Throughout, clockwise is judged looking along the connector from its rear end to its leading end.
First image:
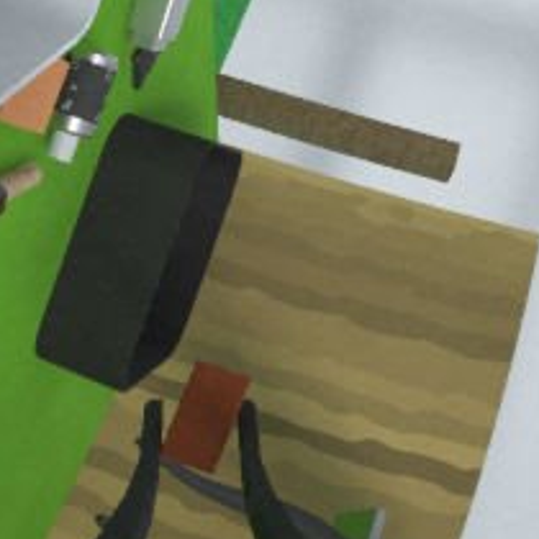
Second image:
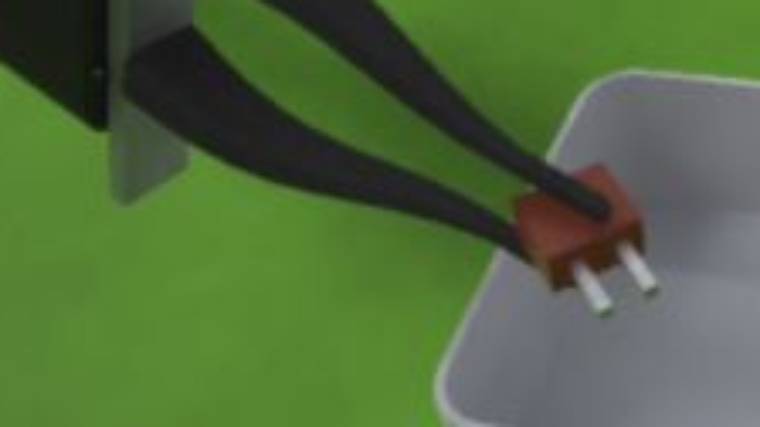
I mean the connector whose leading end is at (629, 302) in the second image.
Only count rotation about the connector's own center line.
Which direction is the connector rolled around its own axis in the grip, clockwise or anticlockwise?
Clockwise
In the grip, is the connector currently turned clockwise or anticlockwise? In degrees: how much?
20.6 deg clockwise
